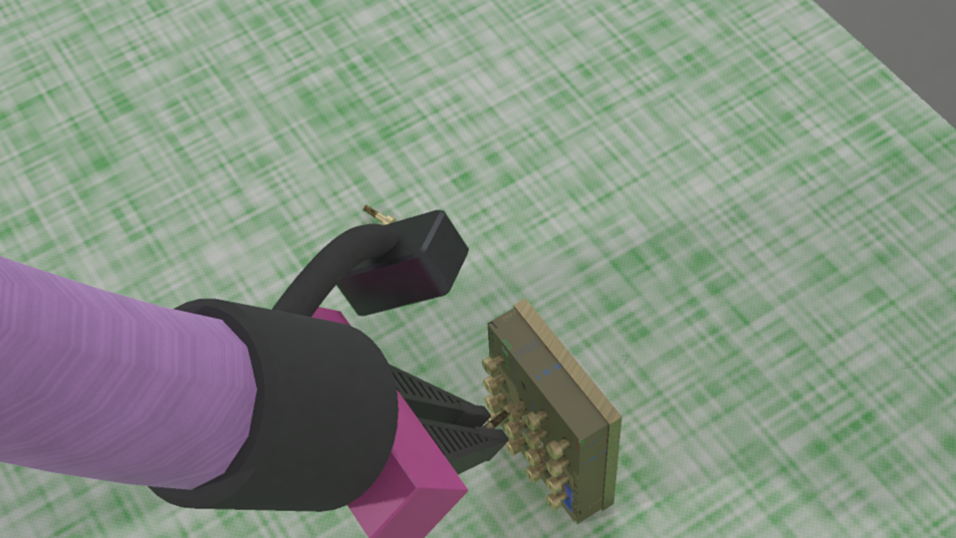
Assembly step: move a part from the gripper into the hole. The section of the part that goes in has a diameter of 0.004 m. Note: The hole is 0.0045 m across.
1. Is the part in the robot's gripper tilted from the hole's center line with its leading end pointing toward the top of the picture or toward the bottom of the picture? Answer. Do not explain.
Up

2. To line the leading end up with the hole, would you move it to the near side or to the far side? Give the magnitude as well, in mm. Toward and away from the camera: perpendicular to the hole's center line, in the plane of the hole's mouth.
3.4 mm to the near side

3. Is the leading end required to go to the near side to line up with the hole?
Yes
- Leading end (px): [507, 412]
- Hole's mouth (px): [522, 386]
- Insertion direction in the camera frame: [0.84, -0.47, 0.28]
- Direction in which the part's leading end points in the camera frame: [0.78, -0.60, 0.20]
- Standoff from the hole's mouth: 11.1 mm
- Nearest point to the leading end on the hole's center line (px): [501, 398]
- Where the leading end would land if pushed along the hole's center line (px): [528, 399]
